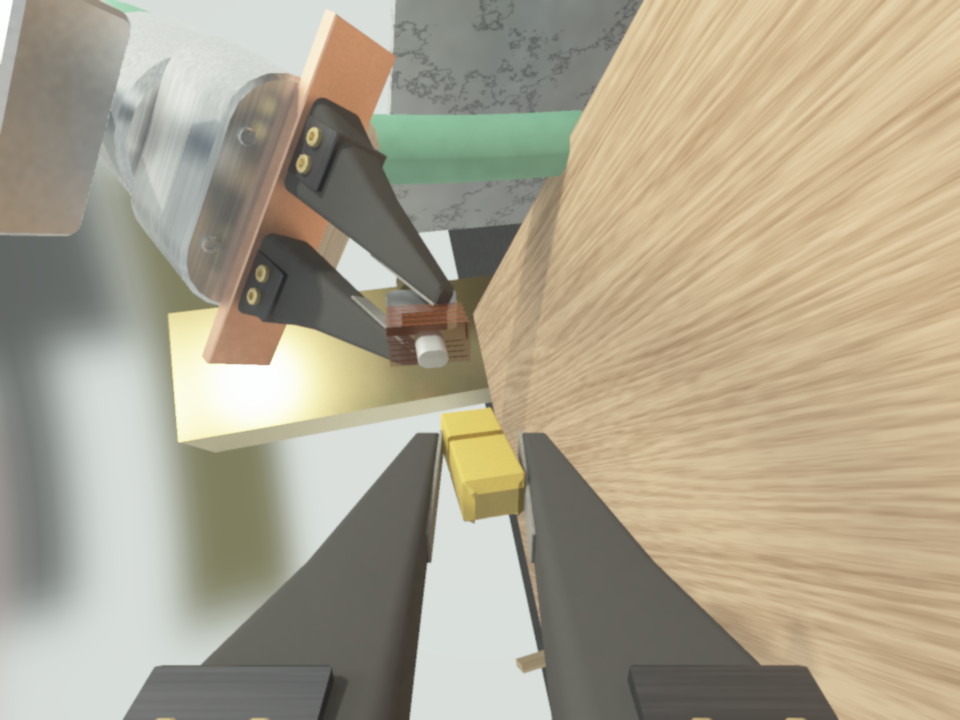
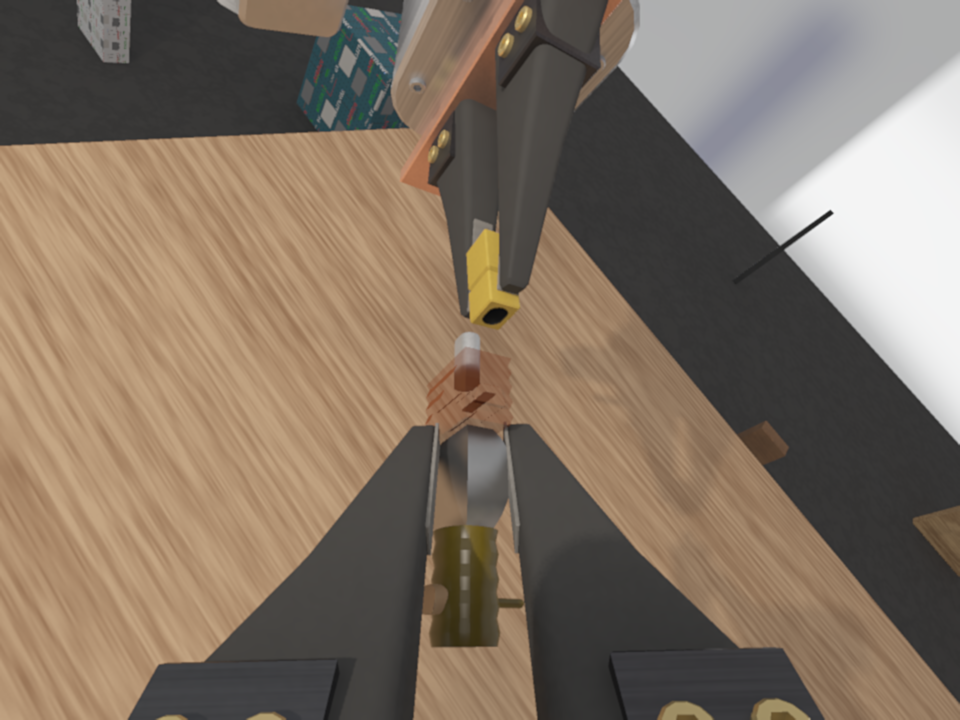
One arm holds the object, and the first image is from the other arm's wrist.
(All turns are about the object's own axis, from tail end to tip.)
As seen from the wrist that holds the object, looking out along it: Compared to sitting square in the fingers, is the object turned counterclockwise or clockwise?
clockwise
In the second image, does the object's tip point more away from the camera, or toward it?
away
